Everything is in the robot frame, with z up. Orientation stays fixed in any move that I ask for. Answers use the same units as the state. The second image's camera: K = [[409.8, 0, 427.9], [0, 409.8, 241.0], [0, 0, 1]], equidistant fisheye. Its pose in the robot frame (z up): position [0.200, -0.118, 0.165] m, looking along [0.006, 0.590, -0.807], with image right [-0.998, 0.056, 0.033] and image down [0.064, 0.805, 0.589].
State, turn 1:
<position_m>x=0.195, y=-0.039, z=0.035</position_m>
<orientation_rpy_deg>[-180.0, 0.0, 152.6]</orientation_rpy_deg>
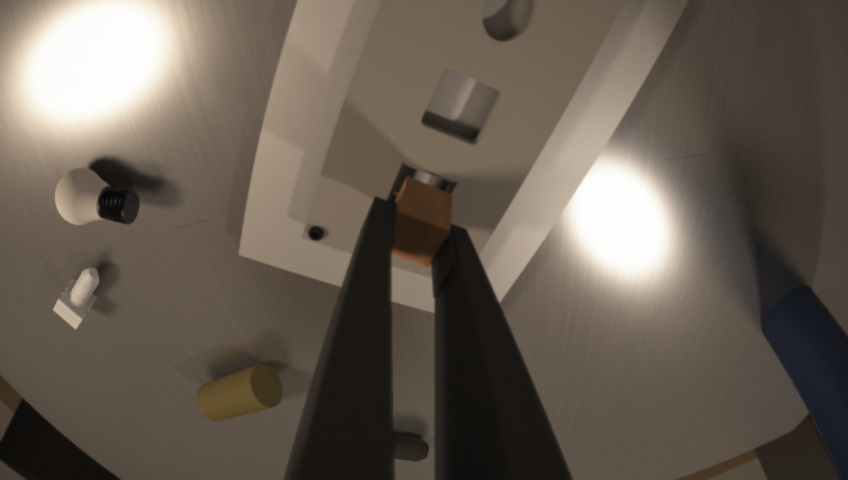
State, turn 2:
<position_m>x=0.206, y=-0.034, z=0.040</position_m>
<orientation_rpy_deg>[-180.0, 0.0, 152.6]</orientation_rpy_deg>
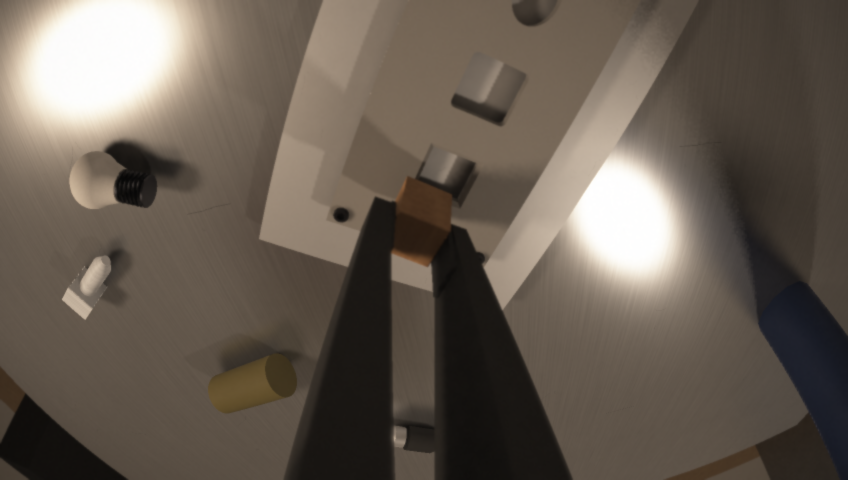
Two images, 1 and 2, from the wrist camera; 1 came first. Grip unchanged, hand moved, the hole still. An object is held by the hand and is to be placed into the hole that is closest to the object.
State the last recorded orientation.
[-180.0, 0.0, 152.6]
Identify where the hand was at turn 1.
x=0.195, y=-0.039, z=0.035
